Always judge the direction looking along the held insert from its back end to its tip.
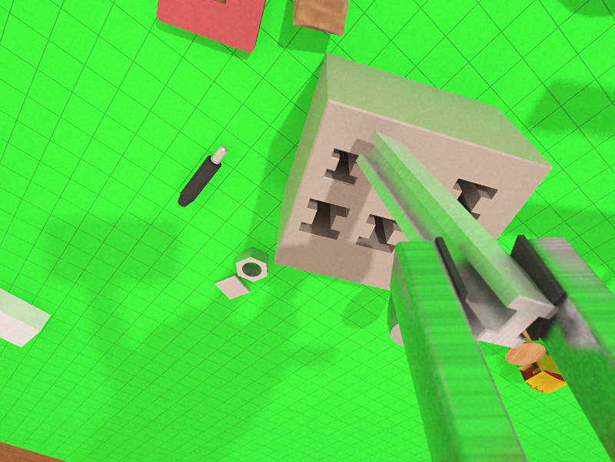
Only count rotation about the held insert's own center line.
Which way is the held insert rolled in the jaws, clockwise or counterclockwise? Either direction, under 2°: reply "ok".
clockwise
